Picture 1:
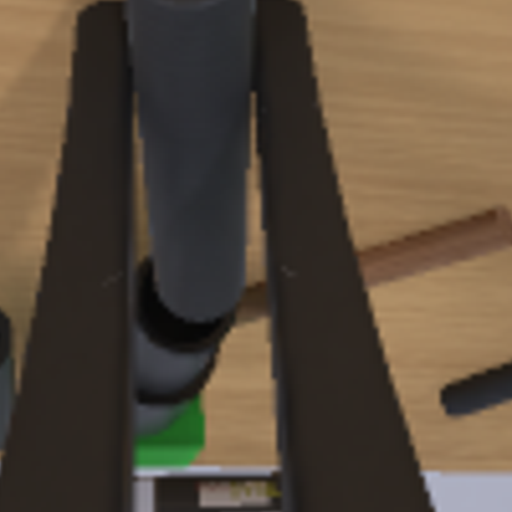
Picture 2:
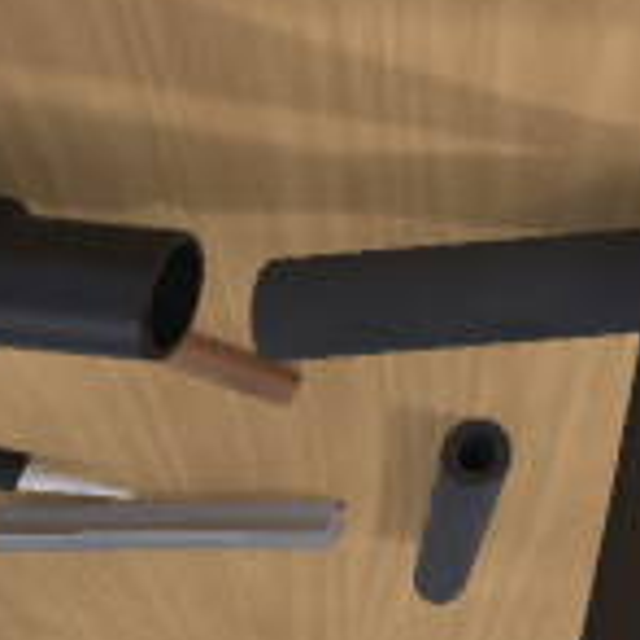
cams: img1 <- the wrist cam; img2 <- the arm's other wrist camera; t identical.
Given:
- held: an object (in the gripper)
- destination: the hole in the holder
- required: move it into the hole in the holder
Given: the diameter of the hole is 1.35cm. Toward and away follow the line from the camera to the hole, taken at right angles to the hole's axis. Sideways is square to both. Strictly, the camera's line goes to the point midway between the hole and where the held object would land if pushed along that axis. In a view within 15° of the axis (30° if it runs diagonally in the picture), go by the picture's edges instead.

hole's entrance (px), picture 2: (175, 295)
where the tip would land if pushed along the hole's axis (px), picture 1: (184, 301)
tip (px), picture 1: (200, 274)
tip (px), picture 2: (275, 309)
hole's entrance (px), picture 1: (184, 296)

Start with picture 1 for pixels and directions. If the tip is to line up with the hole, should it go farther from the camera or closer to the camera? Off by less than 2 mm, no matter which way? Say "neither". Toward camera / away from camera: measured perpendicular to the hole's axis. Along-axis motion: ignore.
neither
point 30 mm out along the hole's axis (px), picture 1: (224, 229)
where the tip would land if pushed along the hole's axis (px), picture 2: (173, 299)

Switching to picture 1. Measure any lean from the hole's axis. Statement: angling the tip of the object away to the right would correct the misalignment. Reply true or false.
false
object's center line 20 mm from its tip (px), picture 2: (426, 297)
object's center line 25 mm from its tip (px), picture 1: (197, 196)
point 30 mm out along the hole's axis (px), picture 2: (406, 318)

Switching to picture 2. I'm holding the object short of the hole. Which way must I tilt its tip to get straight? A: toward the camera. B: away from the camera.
A

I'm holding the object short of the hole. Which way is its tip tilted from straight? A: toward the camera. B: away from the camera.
B
